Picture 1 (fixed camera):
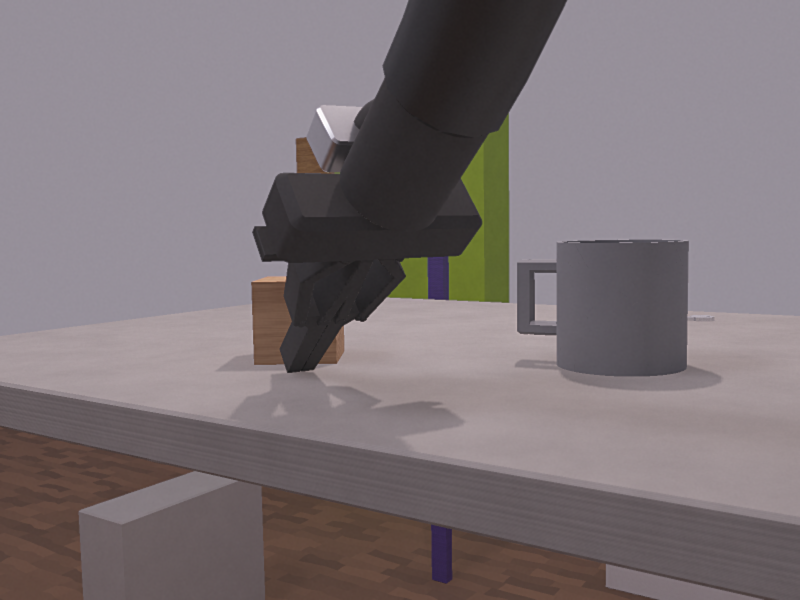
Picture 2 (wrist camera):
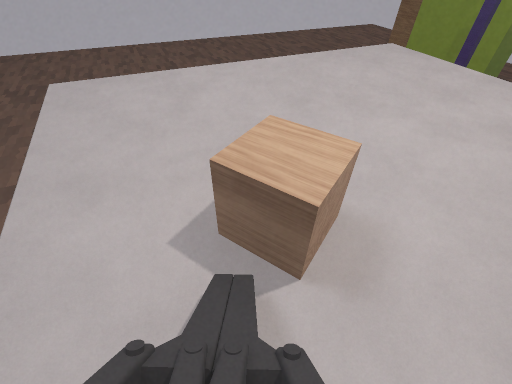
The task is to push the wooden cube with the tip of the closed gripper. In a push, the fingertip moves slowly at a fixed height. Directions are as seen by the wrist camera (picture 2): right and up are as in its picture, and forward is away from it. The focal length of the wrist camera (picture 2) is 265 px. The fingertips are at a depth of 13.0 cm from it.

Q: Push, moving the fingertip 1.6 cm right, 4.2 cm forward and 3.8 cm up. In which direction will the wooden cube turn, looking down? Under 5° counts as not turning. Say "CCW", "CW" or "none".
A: CW

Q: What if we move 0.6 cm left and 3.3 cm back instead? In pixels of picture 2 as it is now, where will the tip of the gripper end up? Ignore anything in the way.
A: [210, 327]
